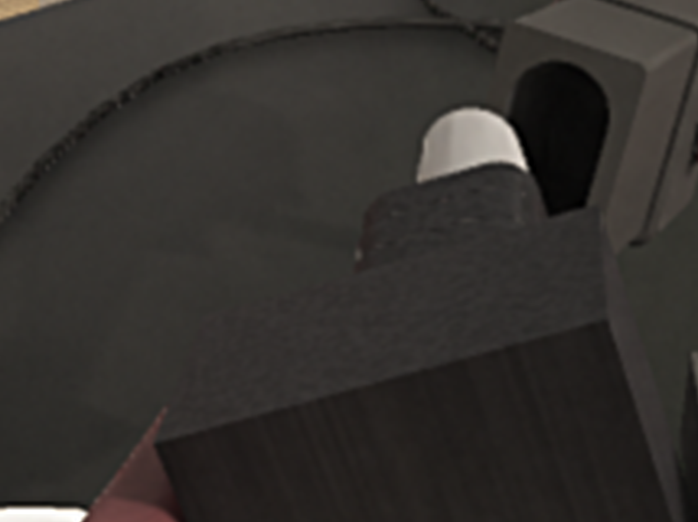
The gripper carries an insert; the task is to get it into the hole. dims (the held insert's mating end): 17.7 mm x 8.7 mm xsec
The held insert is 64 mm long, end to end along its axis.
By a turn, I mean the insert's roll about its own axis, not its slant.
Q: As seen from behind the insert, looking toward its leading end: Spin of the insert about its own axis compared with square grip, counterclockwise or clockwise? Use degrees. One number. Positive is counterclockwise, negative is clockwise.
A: +22
